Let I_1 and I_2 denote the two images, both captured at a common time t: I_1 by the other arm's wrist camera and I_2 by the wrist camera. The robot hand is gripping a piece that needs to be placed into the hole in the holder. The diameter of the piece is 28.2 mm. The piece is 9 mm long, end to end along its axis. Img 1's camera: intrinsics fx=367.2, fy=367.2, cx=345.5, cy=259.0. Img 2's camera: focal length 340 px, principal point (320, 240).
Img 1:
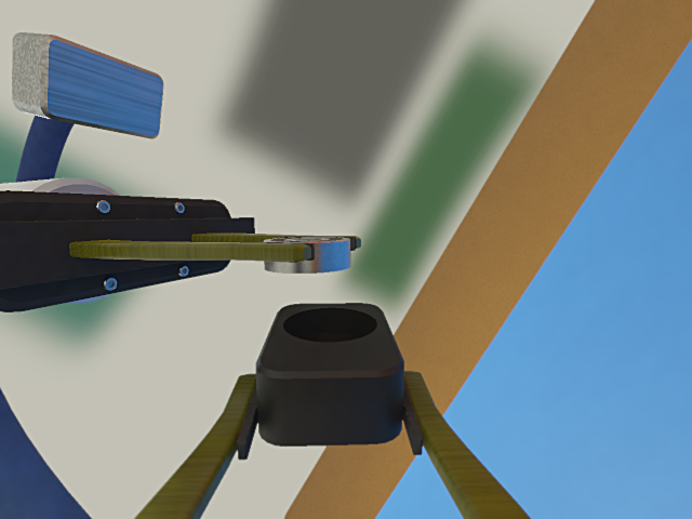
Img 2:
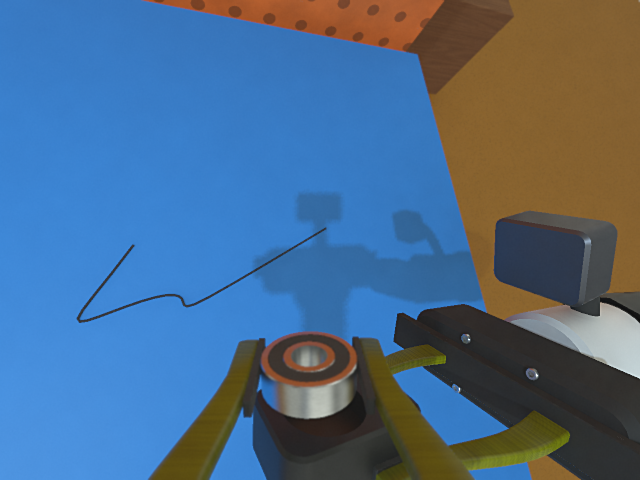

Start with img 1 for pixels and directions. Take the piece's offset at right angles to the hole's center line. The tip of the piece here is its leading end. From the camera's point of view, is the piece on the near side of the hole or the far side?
The far side.
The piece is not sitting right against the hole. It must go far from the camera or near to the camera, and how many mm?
Near to the camera, by 11 mm.
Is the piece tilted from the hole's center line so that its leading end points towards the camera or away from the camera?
Towards
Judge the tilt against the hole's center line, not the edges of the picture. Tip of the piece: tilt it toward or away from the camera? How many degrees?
Away, 4°
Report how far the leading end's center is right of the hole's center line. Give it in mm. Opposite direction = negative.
-7
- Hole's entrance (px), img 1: (330, 322)
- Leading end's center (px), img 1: (308, 267)
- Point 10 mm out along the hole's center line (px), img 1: (330, 291)
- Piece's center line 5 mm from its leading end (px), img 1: (307, 251)
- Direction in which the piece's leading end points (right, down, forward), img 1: [0.01, 0.99, 0.12]
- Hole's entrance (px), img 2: (323, 403)
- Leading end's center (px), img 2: (309, 382)
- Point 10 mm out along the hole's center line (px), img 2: (325, 377)
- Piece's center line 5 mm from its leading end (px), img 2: (309, 367)
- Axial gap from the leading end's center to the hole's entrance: 16 mm
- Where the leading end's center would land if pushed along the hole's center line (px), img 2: (306, 427)
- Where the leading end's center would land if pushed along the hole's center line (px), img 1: (308, 312)
